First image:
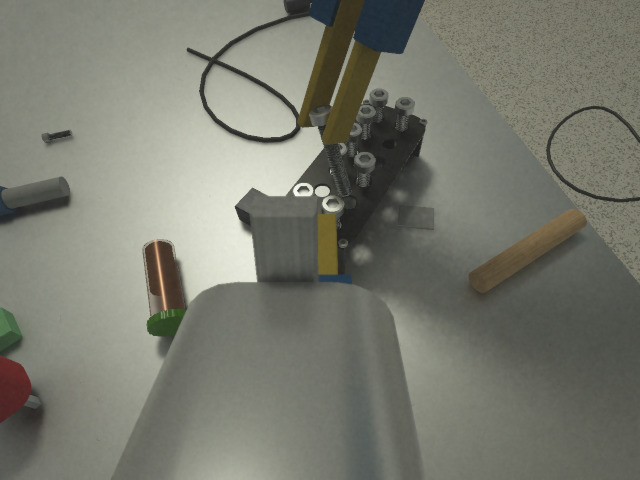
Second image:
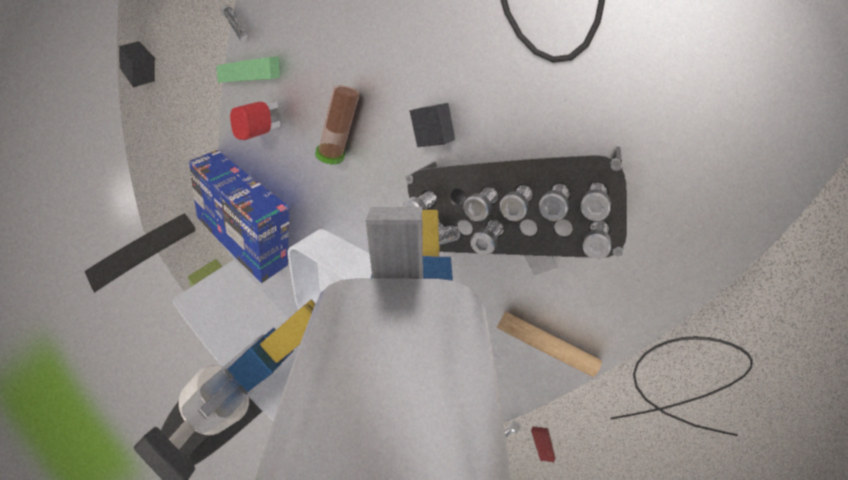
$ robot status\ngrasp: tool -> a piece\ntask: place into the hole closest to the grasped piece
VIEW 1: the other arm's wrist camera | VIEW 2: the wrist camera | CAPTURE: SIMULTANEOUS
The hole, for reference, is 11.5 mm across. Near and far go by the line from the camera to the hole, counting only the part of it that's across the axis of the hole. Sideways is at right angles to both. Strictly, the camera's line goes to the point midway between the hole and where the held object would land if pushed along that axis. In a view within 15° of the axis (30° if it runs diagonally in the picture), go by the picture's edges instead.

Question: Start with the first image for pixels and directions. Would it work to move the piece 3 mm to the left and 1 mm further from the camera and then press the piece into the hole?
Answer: No. That move goes the wrong way. Tilt the piece's rear end 14 degrees to the right and 16 degrees nearer to the camera, pivoting on its tip. Move the piece 3 mm to the right and 1 mm further from the camera. Then push it straight in.
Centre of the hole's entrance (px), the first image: (348, 201)
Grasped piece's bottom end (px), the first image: (345, 192)
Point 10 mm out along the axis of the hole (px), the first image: (349, 193)
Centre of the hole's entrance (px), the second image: (464, 228)
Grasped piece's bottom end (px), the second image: (453, 232)
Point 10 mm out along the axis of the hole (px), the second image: (458, 234)
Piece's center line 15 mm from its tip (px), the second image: (444, 235)
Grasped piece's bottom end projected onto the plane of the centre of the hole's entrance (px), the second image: (460, 225)
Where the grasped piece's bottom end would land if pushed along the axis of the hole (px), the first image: (345, 202)
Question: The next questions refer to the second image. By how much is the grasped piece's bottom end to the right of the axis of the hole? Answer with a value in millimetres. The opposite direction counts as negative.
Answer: -3
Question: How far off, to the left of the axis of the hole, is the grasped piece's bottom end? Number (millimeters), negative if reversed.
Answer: 3
